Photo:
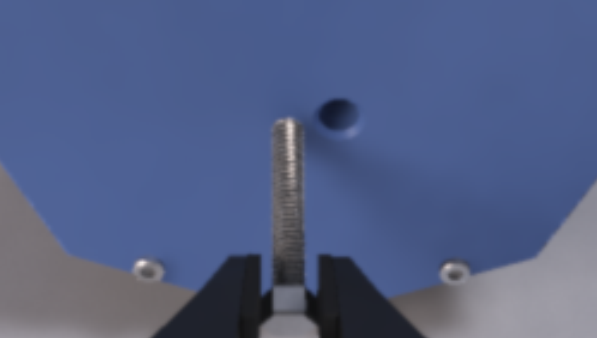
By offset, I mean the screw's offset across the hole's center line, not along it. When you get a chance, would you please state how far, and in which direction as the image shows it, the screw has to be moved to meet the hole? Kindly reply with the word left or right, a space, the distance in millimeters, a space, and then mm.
right 8.0 mm
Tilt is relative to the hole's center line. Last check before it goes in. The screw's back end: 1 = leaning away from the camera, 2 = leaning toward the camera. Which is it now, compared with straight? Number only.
1
